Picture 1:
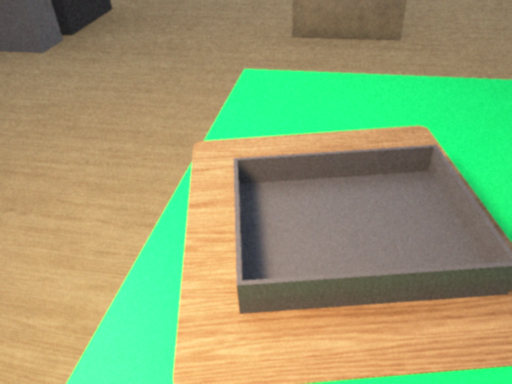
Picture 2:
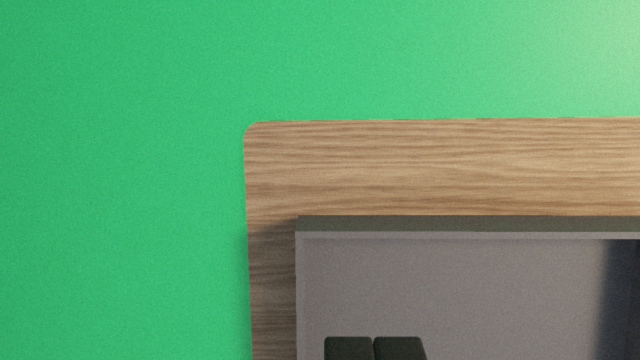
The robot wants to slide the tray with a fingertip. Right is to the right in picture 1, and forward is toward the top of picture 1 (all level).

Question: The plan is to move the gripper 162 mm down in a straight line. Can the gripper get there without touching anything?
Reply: Yes
